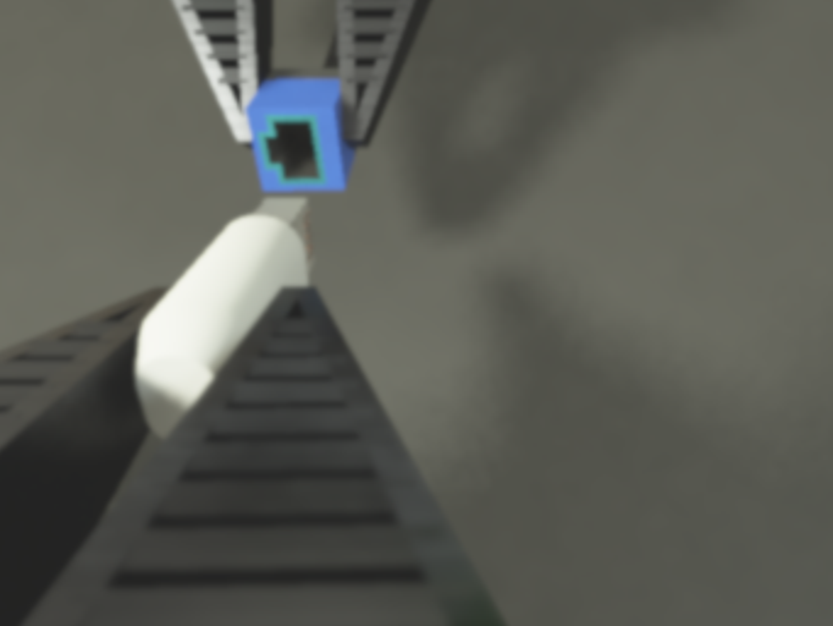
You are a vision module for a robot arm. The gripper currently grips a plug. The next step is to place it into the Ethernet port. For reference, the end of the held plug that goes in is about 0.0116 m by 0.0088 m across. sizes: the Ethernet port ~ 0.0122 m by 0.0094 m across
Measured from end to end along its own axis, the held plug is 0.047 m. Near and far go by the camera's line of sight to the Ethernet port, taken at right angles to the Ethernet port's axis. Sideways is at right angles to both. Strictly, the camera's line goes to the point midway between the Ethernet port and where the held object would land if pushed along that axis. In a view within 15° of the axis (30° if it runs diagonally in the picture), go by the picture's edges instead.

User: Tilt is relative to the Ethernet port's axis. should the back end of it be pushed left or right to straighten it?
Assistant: right

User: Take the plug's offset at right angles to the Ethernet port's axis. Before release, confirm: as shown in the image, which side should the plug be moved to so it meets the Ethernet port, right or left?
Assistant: Left

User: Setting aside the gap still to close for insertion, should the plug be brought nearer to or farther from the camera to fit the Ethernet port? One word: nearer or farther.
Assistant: nearer

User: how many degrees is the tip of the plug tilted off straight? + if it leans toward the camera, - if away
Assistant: -8°

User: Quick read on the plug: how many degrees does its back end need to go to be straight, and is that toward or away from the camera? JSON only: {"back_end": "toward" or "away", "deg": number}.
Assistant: {"back_end": "away", "deg": 8}

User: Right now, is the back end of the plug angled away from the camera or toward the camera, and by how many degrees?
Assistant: Toward the camera, 8 degrees
